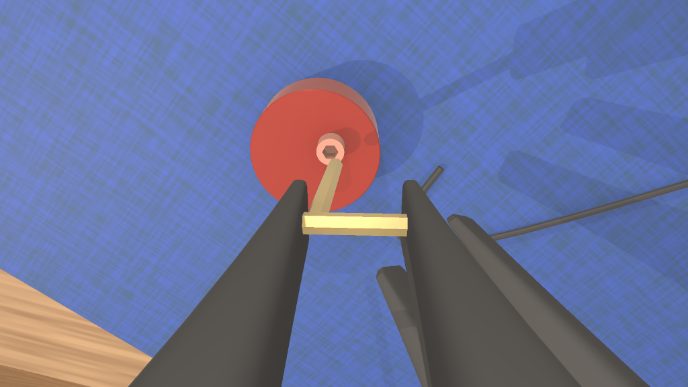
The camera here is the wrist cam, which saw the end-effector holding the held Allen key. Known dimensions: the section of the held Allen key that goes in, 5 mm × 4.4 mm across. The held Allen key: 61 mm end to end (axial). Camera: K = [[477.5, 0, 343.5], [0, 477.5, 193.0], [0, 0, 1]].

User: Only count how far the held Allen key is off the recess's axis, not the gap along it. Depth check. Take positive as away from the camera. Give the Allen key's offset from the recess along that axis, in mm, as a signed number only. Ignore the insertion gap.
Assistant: +2

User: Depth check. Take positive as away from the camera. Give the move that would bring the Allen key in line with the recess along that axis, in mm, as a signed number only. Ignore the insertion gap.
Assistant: -2

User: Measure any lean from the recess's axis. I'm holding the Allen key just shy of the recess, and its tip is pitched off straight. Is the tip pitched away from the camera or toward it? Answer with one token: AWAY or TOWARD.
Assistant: AWAY

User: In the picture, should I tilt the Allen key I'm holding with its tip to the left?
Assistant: Yes

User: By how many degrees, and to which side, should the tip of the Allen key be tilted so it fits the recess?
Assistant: 3° to the left

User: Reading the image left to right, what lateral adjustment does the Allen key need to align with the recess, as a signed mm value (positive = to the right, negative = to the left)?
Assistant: -2 mm

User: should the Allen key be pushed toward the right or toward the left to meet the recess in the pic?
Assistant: toward the left
